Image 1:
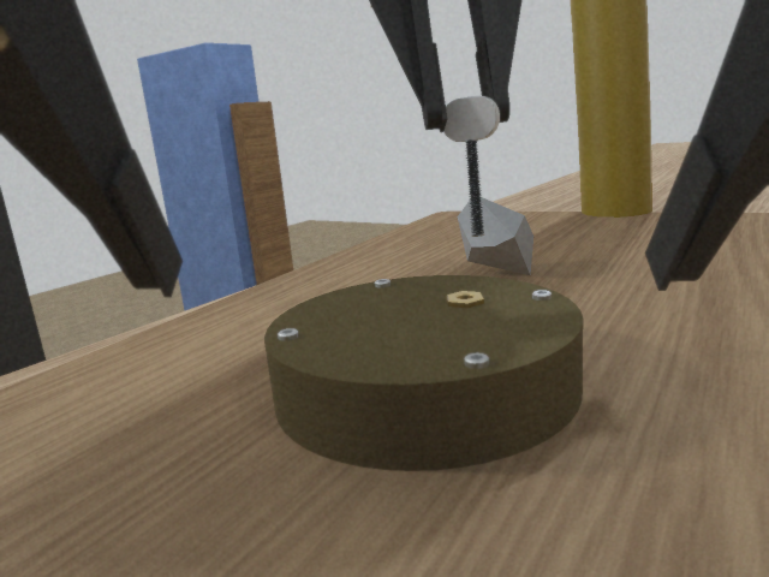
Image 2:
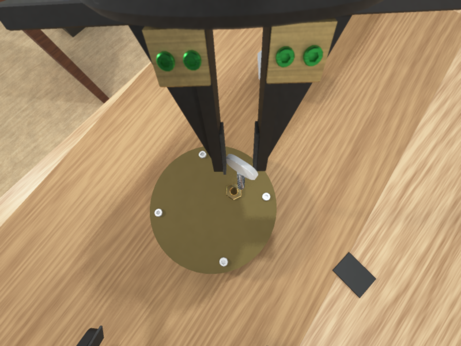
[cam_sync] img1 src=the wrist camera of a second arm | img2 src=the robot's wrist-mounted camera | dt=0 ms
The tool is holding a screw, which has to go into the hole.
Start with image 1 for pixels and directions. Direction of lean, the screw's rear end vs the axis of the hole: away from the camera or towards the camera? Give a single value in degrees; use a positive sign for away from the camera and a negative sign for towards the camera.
4
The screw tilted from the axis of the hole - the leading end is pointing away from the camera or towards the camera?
Towards
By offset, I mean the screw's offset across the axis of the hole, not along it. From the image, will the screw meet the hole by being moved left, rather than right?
Yes
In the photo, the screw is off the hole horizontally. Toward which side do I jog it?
The left side
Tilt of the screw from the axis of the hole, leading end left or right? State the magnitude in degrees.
1° right
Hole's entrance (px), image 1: (464, 296)
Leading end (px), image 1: (478, 235)
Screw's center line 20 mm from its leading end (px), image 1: (473, 177)
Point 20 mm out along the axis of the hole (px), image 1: (462, 241)
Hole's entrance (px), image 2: (233, 191)
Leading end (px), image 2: (241, 186)
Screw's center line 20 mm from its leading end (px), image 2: (241, 177)
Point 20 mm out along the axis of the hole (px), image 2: (233, 186)
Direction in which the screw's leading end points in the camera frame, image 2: [0.05, 0.33, 0.94]
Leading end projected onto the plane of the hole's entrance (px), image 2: (240, 191)
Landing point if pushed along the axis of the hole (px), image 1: (480, 294)
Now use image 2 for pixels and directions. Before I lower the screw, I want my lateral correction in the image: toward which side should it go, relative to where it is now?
The left.
